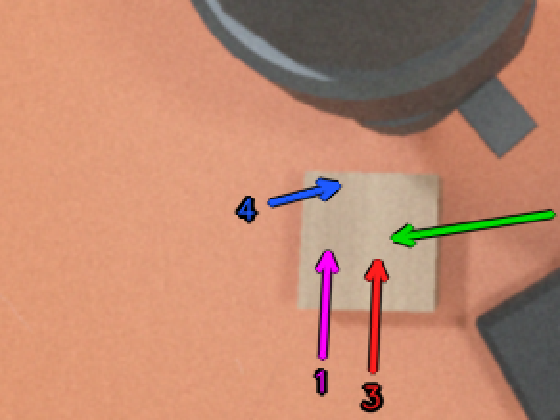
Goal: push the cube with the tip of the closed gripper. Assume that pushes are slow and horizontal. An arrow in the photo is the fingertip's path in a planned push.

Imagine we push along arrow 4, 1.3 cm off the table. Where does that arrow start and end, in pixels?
From (271, 203) to (336, 185)

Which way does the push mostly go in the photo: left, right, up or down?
right

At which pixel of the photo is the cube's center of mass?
(375, 240)

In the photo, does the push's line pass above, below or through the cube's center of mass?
Above it

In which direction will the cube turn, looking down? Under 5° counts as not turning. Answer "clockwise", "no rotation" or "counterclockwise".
clockwise
